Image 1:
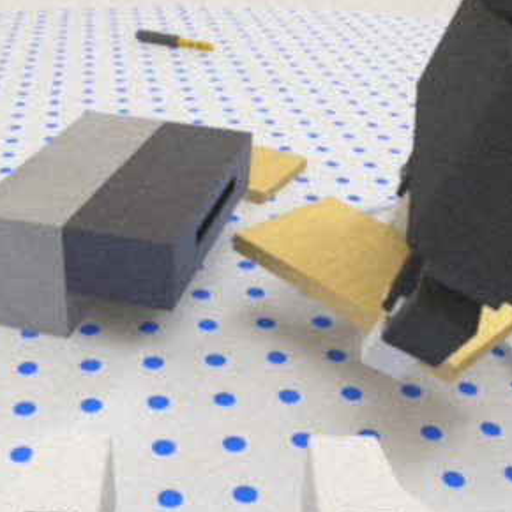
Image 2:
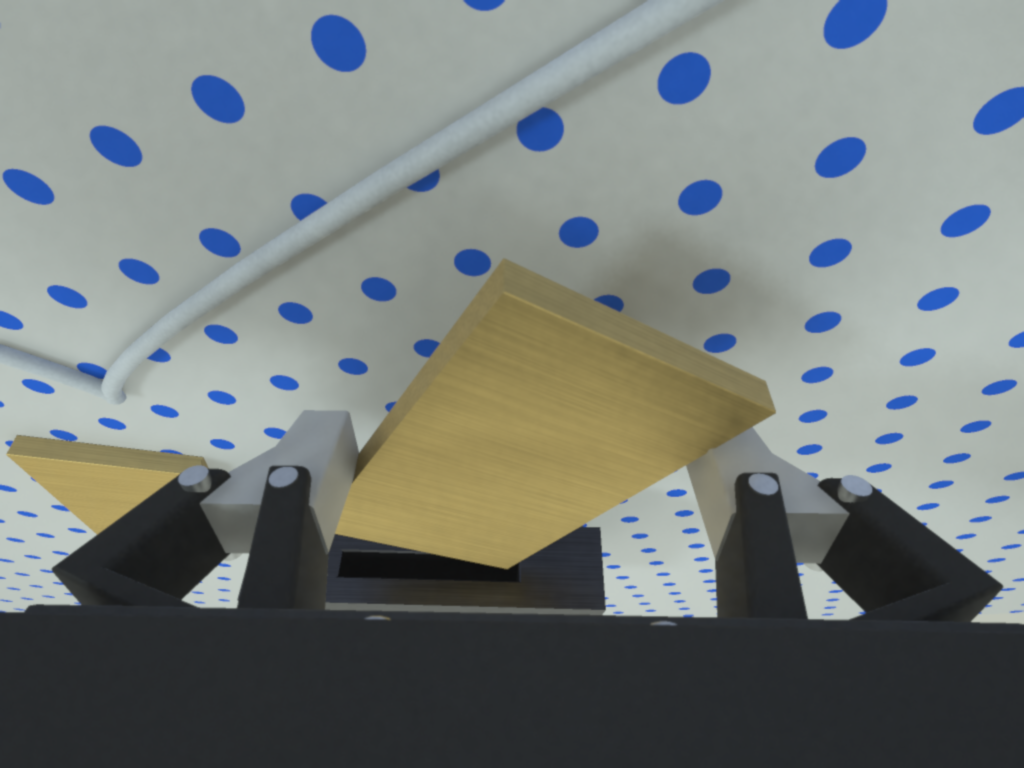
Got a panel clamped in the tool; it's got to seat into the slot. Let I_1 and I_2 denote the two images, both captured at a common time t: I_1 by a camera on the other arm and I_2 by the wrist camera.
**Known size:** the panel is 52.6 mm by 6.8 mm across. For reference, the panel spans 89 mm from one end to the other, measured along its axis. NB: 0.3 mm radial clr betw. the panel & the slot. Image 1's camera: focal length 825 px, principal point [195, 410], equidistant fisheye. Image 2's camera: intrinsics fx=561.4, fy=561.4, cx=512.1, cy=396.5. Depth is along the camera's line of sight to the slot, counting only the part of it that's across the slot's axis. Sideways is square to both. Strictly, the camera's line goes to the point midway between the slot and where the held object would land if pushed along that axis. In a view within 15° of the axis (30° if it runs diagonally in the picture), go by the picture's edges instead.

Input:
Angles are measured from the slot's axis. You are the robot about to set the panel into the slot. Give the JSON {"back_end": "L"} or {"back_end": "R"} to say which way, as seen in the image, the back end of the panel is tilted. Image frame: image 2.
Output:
{"back_end": "R"}
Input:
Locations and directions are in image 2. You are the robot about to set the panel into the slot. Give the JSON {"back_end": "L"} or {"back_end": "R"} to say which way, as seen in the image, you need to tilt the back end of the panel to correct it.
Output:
{"back_end": "L"}
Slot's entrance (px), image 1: [217, 208]
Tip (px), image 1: [283, 220]
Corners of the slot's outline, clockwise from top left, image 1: [235, 172], [234, 189], [195, 250], [196, 231]
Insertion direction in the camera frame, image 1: [-0.96, -0.21, 0.20]
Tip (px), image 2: [419, 538]
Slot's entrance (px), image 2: [429, 565]
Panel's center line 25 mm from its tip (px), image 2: [463, 502]
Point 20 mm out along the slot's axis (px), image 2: [422, 544]
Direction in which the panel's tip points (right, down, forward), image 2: [-0.51, 0.51, 0.69]
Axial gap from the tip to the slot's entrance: 24.6 mm
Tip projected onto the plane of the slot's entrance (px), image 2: [428, 565]
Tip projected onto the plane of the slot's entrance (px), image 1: [217, 209]
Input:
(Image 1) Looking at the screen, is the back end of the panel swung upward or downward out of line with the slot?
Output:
downward
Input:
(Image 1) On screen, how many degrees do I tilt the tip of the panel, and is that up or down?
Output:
16°, down
